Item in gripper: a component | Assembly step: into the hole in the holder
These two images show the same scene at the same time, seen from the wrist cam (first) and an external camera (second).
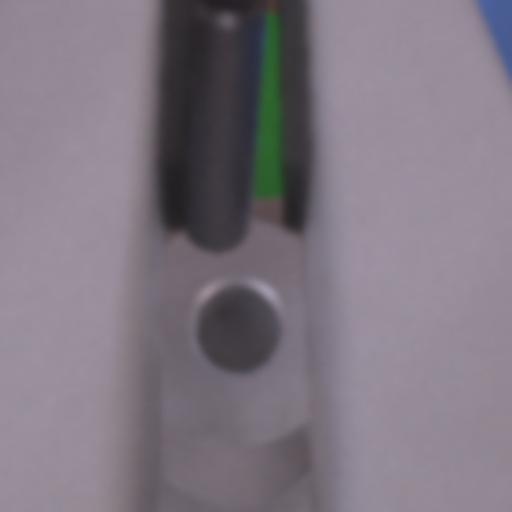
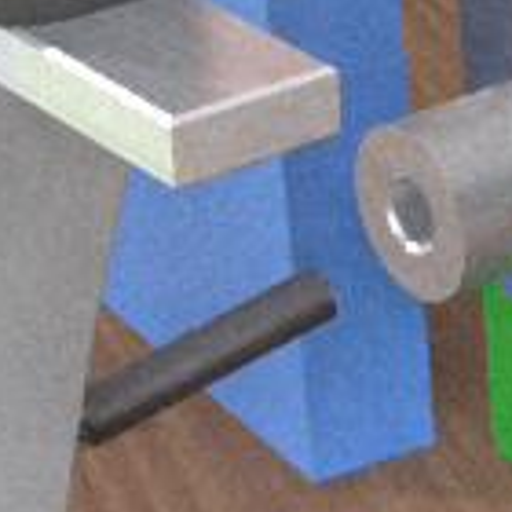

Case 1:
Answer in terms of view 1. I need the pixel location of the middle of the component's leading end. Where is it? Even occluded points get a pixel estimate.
[216, 225]

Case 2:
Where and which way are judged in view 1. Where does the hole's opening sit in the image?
[238, 326]

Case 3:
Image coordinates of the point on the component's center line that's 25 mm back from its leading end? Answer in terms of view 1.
[226, 26]

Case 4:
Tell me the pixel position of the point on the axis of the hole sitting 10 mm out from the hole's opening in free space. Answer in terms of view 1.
[241, 281]

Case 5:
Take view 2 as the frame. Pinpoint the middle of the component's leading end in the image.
[324, 290]

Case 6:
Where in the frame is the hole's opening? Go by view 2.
[409, 214]

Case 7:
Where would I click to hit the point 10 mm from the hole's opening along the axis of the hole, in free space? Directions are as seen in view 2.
[327, 244]

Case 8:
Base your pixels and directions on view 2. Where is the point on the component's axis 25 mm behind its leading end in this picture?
[111, 405]

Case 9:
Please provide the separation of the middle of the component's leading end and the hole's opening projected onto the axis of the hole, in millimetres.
12.1 mm

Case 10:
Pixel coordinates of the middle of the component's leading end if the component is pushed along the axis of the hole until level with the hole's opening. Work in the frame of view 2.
[422, 253]

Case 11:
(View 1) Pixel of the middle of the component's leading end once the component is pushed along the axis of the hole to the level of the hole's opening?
[214, 282]

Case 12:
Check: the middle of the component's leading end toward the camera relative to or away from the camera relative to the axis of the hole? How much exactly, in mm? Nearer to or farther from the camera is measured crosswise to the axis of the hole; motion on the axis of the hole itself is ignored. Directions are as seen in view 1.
away, 3.6 mm

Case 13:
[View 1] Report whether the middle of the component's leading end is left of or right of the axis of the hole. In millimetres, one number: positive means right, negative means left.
-2.3

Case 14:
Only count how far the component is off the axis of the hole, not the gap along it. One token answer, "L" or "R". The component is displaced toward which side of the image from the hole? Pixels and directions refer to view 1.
L

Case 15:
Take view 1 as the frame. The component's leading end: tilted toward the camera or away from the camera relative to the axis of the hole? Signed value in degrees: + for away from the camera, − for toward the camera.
-9

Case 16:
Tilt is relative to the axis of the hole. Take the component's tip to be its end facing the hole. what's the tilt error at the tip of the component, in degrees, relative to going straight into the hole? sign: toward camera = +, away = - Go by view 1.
+9°
